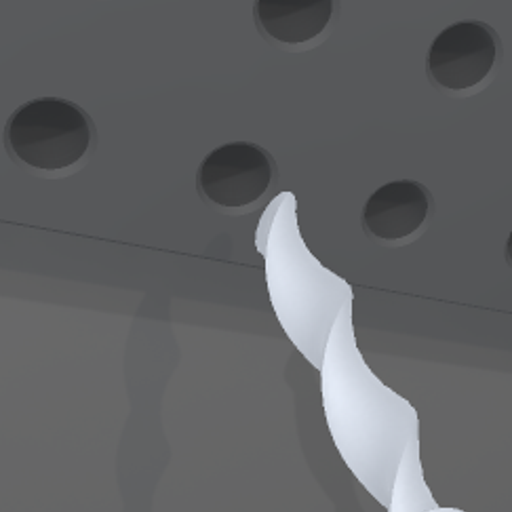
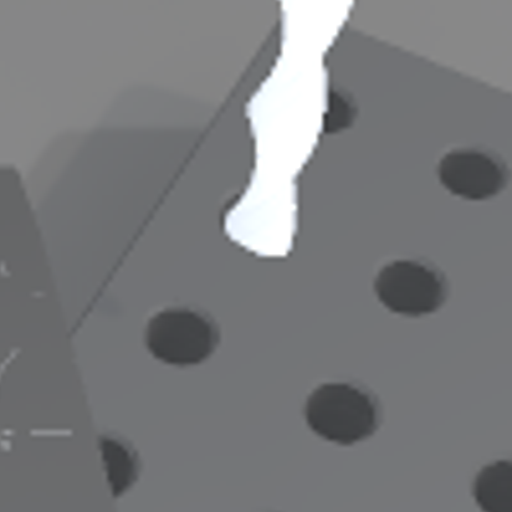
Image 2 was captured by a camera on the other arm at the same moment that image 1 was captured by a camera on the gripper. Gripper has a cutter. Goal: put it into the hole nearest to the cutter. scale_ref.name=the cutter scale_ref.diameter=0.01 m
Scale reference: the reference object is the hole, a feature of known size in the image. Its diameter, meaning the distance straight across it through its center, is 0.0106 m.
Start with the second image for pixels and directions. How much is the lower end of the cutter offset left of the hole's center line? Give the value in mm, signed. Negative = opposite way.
-8

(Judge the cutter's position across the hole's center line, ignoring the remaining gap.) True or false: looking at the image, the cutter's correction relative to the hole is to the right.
False

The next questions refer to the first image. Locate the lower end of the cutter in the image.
(275, 222)

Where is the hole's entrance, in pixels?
(237, 179)

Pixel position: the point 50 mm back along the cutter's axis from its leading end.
(393, 463)

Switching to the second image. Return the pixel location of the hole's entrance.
(179, 333)

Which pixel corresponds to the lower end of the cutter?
(256, 238)

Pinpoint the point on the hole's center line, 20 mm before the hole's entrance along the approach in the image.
(194, 256)

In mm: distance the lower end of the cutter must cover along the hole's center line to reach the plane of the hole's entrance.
25 mm

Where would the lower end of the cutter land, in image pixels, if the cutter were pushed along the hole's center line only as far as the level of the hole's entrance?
(233, 337)

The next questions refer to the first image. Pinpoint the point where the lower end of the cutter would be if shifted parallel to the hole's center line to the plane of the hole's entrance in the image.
(229, 129)
